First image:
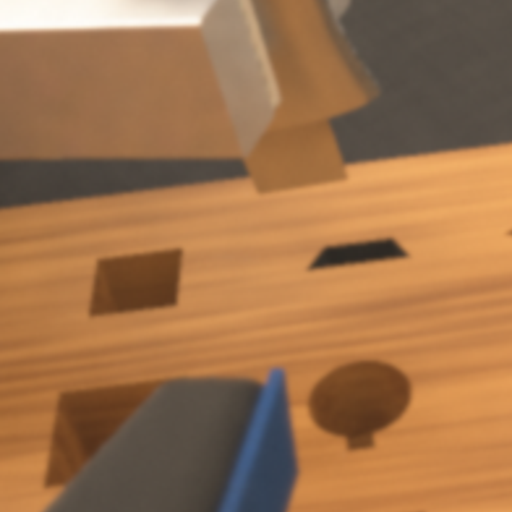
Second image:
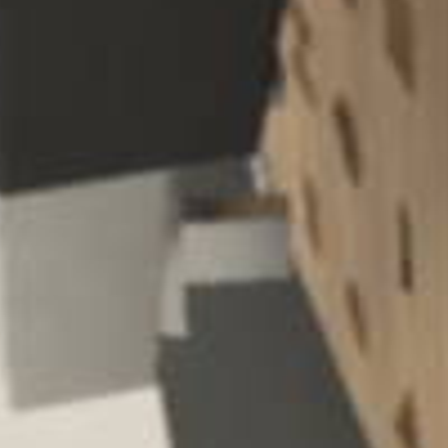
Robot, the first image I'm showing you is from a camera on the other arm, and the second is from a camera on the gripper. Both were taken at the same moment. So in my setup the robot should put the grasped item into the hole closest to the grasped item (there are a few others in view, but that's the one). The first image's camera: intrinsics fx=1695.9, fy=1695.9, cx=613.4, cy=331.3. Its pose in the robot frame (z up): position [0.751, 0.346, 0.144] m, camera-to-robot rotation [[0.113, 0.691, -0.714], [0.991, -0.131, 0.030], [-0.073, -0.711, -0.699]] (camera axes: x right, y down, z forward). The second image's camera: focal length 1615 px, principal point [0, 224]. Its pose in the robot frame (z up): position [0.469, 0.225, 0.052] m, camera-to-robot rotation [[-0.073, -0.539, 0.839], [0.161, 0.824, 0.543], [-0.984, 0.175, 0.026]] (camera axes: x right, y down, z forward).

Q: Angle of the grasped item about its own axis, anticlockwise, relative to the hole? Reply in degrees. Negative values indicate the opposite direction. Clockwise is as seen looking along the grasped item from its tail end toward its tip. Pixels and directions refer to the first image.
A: -1

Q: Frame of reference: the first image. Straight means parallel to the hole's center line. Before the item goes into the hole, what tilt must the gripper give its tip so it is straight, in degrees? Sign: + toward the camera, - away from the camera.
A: +5°

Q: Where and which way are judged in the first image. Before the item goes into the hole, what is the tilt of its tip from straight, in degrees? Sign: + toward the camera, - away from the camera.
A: -5°
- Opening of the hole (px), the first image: [358, 252]
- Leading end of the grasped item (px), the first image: [303, 179]
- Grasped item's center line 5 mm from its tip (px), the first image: [291, 147]
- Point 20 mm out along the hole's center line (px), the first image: [325, 112]
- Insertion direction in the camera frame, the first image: [0.07, 0.71, 0.70]
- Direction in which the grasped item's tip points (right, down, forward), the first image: [0.12, 0.62, 0.77]
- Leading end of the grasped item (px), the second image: [290, 240]
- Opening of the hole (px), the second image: [405, 252]
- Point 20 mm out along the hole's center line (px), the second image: [211, 286]
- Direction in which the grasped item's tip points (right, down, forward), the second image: [0.99, -0.06, -0.08]
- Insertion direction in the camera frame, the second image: [0.98, -0.18, -0.03]
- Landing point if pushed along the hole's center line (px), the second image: [404, 220]
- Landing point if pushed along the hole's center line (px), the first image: [324, 257]
